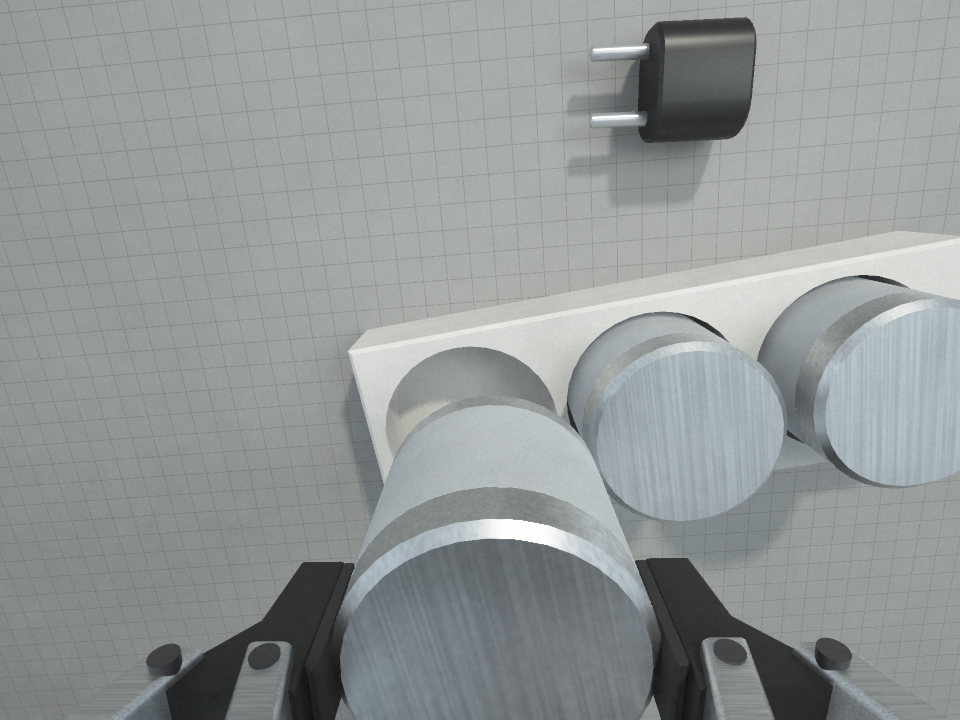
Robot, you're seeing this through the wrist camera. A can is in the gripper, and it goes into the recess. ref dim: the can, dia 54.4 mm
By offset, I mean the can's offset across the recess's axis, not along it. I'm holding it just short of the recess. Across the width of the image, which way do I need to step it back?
To the left.
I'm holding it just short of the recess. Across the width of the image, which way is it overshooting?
To the right.
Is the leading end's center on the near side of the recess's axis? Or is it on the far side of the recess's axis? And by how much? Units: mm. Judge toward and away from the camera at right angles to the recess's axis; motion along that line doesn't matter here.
1.4 mm to the near side
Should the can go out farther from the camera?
Yes
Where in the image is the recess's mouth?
(471,429)
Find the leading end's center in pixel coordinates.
(493,490)
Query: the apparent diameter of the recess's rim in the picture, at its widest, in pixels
172
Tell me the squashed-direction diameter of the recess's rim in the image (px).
158
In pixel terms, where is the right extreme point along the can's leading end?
(589,493)
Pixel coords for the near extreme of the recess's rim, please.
(473,346)
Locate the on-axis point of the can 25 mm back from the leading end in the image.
(494,549)
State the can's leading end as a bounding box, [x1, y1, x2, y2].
[397, 400, 589, 571]
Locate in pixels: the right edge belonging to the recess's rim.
(558,432)
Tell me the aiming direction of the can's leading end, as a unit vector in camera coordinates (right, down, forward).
[0.01, -0.29, 0.96]
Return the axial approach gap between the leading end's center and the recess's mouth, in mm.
41.7
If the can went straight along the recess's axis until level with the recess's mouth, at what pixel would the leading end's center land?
(492,426)
